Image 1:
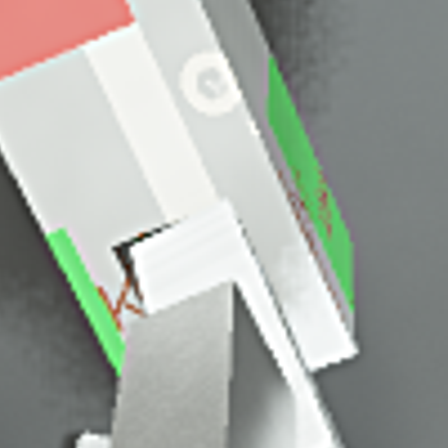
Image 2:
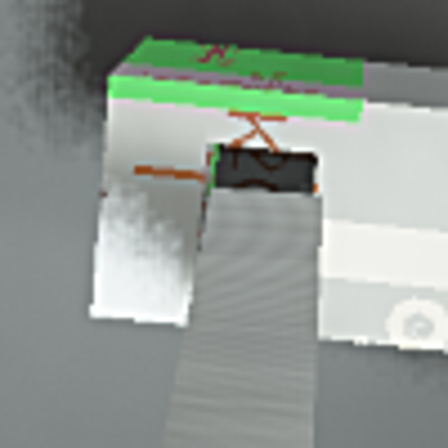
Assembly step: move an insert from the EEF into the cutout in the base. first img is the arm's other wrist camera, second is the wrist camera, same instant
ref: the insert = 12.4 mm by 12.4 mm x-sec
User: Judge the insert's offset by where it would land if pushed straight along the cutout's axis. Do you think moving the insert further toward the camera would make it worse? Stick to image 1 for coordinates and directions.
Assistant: Yes

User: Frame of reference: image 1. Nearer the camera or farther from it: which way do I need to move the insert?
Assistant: Farther from it.

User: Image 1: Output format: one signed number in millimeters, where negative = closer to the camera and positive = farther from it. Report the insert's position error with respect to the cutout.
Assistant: -2.9

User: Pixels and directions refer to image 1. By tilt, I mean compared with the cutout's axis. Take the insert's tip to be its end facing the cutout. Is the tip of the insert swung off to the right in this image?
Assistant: No.

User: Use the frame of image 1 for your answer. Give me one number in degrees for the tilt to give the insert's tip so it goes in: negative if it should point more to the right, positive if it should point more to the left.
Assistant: -8.7°

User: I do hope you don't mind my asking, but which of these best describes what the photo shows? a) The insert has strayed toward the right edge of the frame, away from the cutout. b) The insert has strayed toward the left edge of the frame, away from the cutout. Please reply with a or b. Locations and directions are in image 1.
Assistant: a

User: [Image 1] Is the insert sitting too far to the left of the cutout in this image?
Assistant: No

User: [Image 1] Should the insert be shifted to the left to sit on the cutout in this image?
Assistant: Yes
